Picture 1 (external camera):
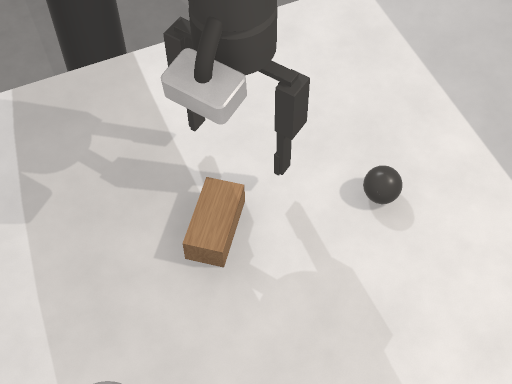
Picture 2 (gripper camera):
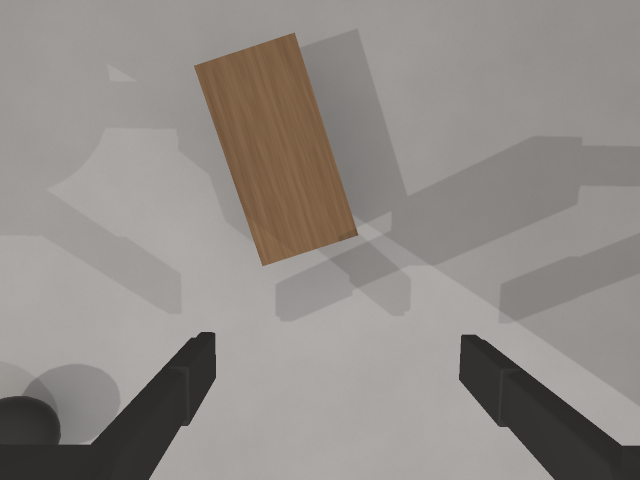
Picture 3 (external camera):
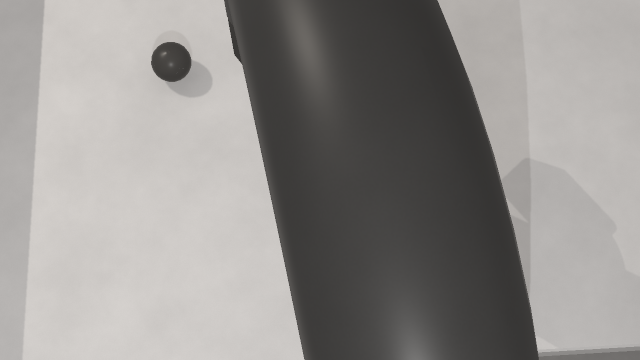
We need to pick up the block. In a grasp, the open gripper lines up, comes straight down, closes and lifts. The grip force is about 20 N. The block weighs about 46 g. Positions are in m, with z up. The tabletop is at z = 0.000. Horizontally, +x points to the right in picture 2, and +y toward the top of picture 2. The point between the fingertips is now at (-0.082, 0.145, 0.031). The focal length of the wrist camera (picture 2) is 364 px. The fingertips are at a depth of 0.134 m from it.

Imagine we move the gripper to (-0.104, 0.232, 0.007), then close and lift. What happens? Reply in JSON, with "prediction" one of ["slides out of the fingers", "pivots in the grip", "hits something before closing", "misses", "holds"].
{"prediction": "holds"}

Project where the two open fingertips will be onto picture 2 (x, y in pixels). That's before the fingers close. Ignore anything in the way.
(173, 126) and (392, 130)

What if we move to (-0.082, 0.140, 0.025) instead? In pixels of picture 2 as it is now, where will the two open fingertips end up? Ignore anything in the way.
(220, 363) and (453, 364)

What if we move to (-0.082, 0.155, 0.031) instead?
(215, 328) and (460, 330)
